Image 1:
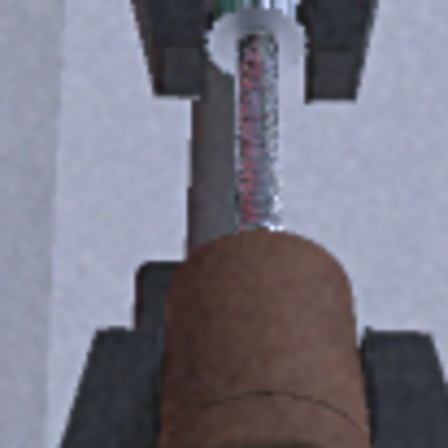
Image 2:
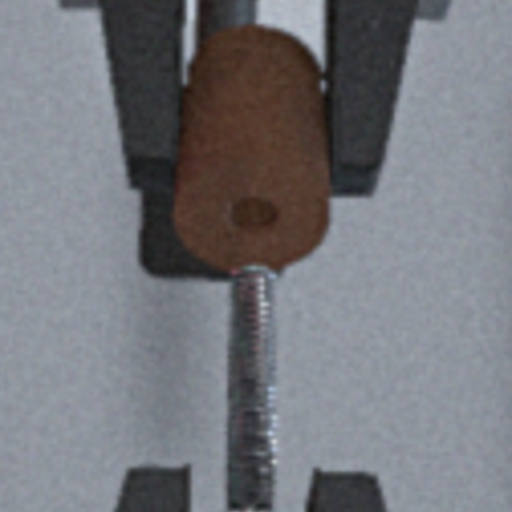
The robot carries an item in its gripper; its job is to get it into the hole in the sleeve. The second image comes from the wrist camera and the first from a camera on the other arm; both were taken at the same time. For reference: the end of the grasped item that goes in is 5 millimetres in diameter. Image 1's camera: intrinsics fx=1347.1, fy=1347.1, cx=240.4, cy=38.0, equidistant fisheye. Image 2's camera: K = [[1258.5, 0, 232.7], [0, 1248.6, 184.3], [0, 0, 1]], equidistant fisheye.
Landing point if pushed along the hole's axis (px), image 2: [252, 217]
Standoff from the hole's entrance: 9.5 mm
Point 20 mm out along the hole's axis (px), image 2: [251, 349]
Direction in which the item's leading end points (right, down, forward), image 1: [0.00, 0.69, -0.73]
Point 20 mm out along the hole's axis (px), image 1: [255, 180]
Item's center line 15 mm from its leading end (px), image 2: [251, 402]
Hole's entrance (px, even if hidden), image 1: [259, 302]
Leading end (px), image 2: [252, 276]
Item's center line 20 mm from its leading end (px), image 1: [257, 99]
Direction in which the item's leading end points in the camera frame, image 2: [0.02, -0.82, 0.58]
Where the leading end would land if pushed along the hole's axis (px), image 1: [260, 302]

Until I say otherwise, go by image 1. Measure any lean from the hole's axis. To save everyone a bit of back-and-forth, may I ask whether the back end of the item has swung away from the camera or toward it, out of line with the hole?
Toward
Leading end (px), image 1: [258, 241]
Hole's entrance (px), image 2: [252, 217]

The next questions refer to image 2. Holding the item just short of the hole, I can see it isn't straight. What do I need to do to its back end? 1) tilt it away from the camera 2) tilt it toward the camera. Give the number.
2

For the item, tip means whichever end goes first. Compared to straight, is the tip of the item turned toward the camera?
Yes
